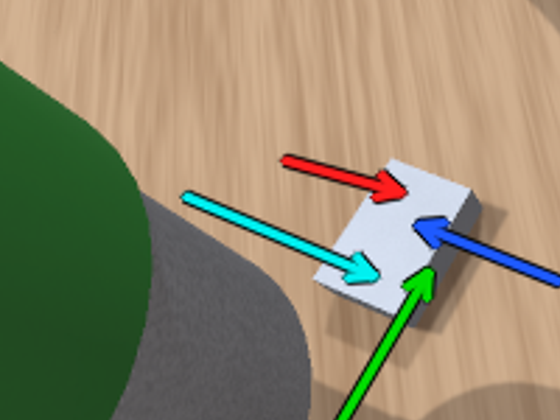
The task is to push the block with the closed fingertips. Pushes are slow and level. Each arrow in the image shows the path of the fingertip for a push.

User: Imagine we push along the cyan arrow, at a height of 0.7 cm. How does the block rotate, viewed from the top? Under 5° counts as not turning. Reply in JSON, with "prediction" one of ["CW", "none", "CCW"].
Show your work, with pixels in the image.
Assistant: The push goes from (186, 196) to (373, 276).
In the image, it goes mostly right.
The center of mass is at (402, 241).
The push's line passes below the center of mass.
Pushing right, below the center of mass, turns it counterclockwise.
Answer: {"prediction": "CCW"}
